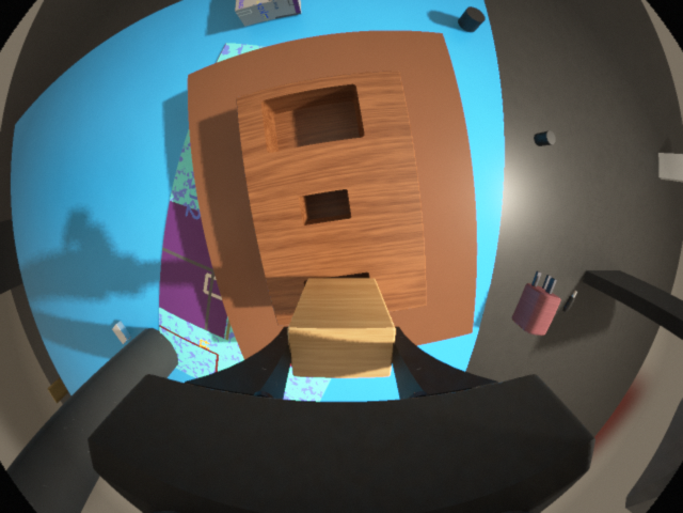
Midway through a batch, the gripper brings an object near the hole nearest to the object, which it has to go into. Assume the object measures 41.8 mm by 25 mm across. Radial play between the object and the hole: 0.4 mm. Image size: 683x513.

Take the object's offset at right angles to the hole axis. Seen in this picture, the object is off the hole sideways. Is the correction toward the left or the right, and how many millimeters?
Toward the left, 2 mm
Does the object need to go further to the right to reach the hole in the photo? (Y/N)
N
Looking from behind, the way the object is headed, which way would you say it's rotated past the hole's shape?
Clockwise.
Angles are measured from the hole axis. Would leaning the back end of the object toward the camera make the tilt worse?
Yes
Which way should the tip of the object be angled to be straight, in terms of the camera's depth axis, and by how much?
Toward the camera, 2°
